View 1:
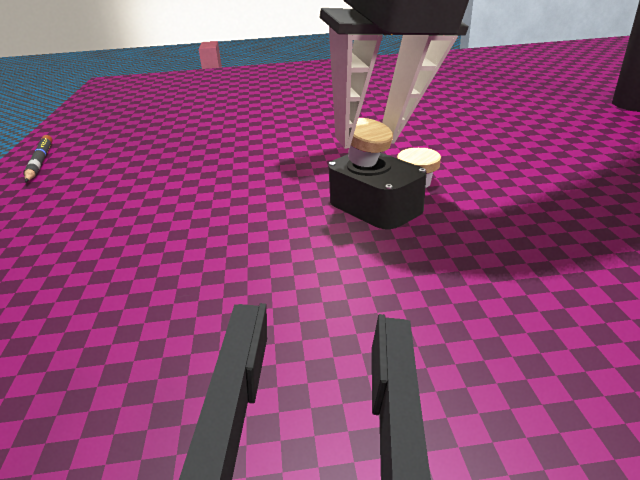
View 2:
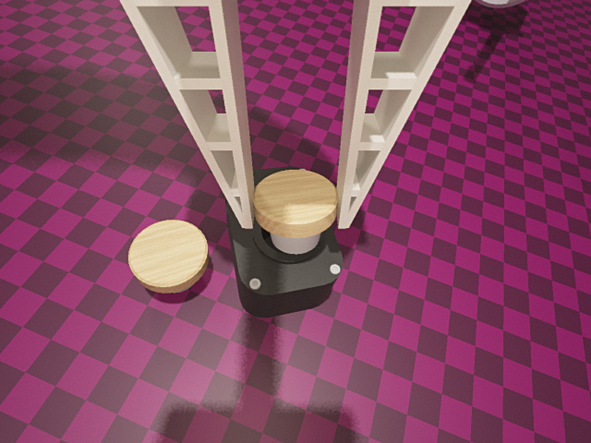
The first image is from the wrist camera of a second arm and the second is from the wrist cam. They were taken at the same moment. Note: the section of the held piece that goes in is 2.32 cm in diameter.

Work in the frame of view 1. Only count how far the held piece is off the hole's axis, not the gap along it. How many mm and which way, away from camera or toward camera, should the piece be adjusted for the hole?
2 mm toward the camera.

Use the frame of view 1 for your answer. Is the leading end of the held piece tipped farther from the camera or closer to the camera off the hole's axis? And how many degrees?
farther, 8°

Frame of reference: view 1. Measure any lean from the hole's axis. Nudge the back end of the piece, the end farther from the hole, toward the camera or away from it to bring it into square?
Away from it
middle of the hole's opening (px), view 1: (369, 163)
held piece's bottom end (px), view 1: (362, 158)
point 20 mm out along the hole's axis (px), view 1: (369, 136)
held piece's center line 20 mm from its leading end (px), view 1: (368, 133)
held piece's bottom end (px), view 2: (295, 236)
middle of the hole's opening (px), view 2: (288, 230)
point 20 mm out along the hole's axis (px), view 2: (293, 203)
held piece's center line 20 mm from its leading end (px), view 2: (295, 199)
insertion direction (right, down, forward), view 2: [-0.13, 0.54, 0.83]
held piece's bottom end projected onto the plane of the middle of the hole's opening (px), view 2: (294, 239)
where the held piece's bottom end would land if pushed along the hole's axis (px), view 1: (362, 162)

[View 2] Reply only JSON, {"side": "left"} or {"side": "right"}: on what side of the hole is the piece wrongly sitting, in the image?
{"side": "right"}
